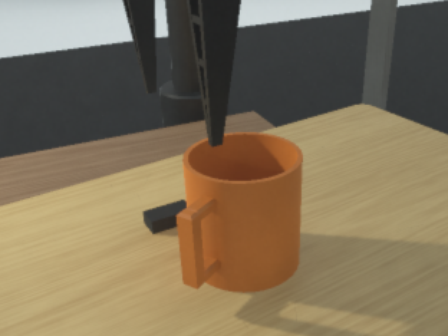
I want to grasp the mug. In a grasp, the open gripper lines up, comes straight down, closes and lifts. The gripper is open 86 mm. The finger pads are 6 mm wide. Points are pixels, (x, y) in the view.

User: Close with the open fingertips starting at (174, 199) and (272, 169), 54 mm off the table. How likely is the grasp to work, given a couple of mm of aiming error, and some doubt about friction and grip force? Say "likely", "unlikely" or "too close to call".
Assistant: too close to call
